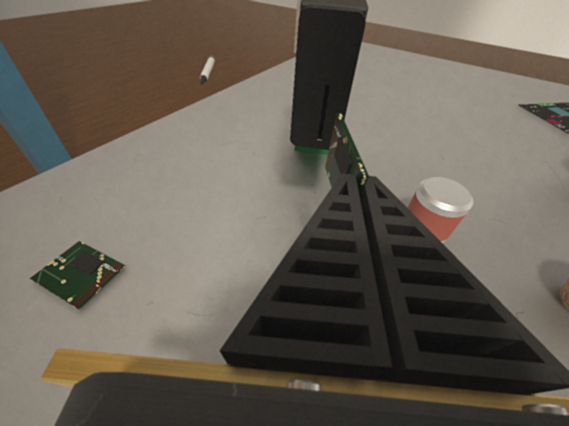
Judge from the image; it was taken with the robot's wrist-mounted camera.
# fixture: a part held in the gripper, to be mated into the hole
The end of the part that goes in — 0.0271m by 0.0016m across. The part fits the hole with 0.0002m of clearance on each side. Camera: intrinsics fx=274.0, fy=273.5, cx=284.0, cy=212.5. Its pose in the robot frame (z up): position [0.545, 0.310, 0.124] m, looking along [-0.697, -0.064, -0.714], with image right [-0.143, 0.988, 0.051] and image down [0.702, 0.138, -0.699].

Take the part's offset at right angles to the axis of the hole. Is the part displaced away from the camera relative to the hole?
No
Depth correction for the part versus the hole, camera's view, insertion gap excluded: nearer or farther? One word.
farther
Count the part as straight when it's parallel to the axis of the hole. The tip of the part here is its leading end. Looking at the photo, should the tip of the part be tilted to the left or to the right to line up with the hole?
To the right.
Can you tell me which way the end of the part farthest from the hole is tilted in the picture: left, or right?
Right
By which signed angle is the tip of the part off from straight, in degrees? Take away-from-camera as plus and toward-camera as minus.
-7°
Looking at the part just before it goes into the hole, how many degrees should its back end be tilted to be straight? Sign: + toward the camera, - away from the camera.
+7°
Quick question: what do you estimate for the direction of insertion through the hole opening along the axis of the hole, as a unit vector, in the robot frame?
[-1.00, 0.01, 0.00]
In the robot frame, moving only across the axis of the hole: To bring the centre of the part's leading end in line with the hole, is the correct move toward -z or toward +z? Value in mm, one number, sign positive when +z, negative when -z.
-1
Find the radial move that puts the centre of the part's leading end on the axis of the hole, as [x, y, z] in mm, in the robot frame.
[0.0, -5.0, -1.3]
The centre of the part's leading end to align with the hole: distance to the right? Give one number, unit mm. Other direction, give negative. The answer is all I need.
-5
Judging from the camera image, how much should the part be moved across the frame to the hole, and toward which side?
5 mm toward the left
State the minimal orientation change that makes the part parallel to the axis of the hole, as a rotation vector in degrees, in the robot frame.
[0, -6, -16]
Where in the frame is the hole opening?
(323, 114)
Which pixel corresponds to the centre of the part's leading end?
(332, 142)
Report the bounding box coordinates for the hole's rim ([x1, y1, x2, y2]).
[317, 85, 330, 139]
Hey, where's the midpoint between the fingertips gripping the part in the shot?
(352, 193)
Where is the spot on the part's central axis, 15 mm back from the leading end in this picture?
(341, 166)
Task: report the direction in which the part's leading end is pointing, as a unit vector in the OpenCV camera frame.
[-0.12, -0.78, 0.62]
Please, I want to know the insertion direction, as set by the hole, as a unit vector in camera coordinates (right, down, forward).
[0.15, -0.70, 0.70]
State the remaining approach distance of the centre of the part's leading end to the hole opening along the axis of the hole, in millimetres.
27 mm
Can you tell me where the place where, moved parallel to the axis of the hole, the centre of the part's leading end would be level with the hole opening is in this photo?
(333, 113)
